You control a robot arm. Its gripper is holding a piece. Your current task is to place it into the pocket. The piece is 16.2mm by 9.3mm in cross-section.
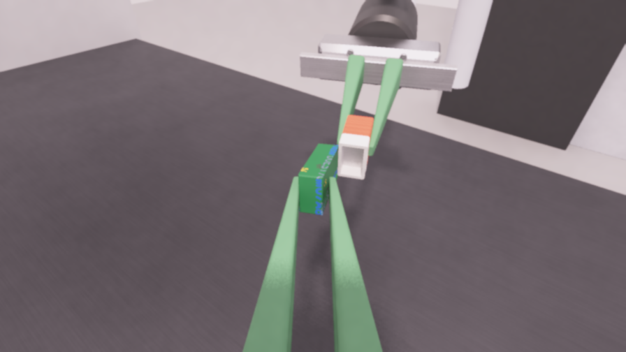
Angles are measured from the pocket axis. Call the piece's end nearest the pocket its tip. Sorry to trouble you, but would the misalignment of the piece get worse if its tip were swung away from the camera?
Yes
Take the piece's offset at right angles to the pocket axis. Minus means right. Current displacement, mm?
10.5 mm
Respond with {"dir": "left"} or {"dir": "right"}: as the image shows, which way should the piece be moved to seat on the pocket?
{"dir": "right"}
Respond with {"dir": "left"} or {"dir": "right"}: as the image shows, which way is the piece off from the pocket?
{"dir": "left"}
